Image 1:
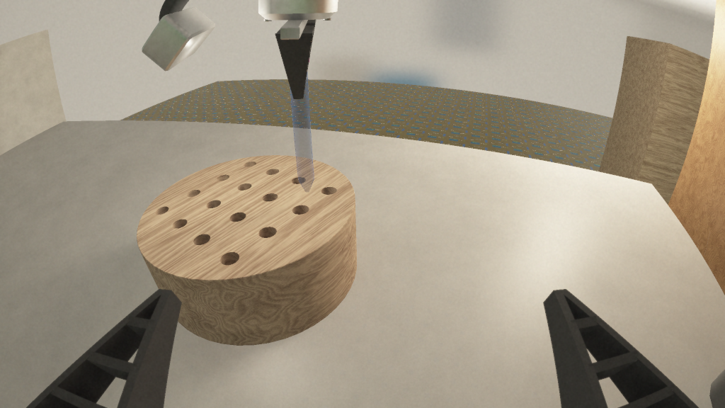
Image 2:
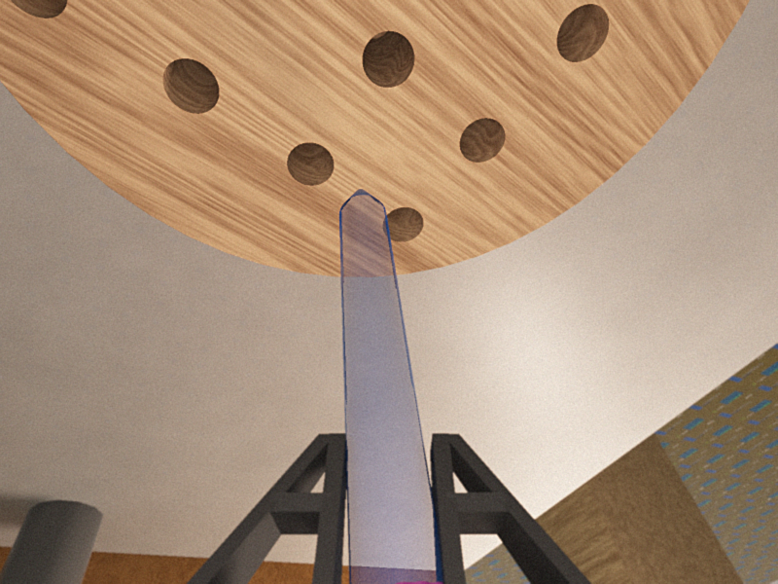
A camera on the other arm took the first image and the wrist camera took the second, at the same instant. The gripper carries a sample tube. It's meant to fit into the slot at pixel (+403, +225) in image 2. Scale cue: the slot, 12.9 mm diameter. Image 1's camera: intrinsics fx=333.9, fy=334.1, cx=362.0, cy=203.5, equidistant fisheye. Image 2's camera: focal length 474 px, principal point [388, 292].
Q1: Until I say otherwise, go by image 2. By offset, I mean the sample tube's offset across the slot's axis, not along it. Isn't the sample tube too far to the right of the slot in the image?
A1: No

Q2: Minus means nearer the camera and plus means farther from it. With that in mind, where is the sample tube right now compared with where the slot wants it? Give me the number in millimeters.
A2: -18.1 mm

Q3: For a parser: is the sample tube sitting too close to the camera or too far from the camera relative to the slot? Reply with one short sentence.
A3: It is too close to the camera.

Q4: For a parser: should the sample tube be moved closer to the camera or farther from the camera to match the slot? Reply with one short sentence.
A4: It should be moved farther from the camera.
